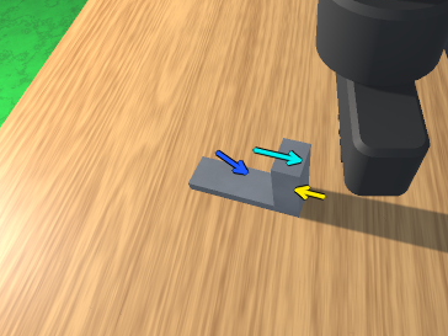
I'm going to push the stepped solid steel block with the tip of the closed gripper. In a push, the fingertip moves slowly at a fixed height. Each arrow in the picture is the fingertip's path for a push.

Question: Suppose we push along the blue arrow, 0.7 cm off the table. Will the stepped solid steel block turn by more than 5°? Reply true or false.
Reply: true
